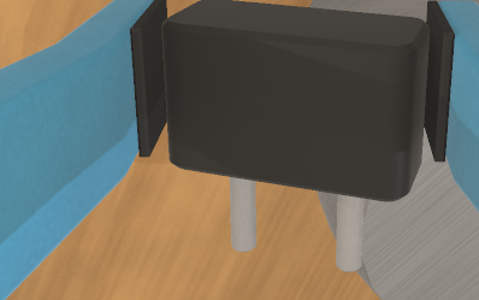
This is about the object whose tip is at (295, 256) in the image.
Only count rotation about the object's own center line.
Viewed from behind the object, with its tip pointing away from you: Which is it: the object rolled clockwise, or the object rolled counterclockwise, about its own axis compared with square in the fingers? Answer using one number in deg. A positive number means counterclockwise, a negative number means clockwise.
-17
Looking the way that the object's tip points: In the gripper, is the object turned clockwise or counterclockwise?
Clockwise
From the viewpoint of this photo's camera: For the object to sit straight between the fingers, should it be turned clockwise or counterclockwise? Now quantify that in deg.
Counterclockwise, 17°
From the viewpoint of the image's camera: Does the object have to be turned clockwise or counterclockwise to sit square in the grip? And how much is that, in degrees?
Counterclockwise, 17°
